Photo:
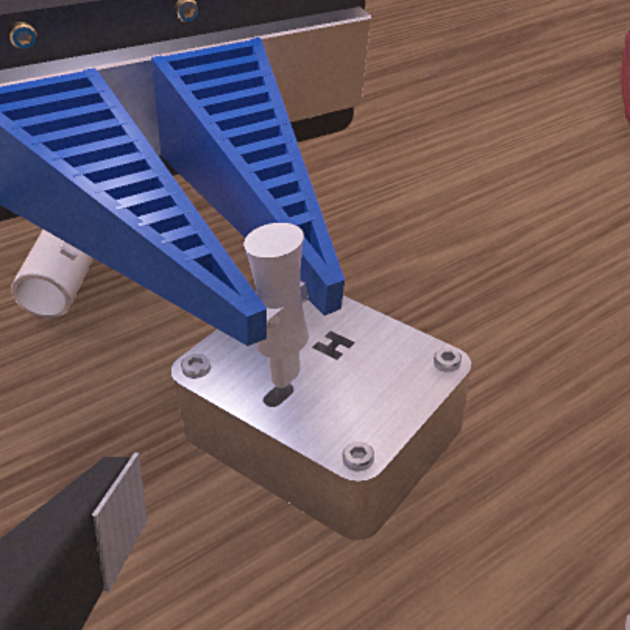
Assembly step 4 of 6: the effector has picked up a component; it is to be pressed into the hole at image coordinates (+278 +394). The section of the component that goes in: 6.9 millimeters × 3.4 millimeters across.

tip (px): [286, 378]
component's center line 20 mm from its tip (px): [279, 298]
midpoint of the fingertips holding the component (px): [296, 312]
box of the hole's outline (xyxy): [262, 382, 294, 407]
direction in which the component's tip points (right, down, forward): [-0.03, 0.73, 0.68]
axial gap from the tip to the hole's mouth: 11.9 mm
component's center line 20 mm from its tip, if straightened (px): [279, 298]
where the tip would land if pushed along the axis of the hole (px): [289, 419]
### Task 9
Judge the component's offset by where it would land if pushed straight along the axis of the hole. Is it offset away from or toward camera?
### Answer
Toward
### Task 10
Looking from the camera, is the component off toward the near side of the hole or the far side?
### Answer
Near side
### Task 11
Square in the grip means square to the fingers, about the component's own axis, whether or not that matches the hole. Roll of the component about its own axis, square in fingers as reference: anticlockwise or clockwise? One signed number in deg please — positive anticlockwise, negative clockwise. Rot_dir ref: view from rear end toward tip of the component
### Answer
19
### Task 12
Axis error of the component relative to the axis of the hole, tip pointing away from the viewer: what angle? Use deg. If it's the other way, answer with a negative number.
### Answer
0
